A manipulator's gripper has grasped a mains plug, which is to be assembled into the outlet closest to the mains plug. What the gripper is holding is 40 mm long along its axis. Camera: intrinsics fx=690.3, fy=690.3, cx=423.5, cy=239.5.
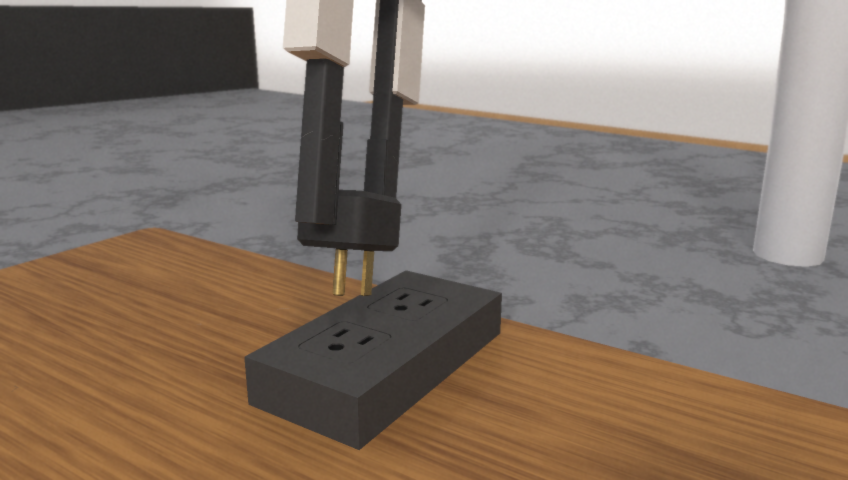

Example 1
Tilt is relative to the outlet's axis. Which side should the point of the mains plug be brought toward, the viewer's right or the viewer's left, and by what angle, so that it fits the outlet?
The viewer's right, 6°
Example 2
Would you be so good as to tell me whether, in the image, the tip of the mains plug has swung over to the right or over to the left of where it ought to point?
It has swung 6° over to the left.
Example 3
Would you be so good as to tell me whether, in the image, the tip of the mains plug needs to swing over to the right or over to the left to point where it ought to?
It needs to swing 6° over to the right.
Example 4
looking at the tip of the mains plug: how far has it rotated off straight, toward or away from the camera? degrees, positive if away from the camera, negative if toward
-18°
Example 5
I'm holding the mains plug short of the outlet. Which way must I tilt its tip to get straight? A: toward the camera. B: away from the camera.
B
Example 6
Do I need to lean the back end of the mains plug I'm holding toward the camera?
Yes.
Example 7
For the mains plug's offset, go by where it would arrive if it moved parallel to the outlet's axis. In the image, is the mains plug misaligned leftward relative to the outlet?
No
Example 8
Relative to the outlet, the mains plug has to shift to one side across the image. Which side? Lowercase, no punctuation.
left
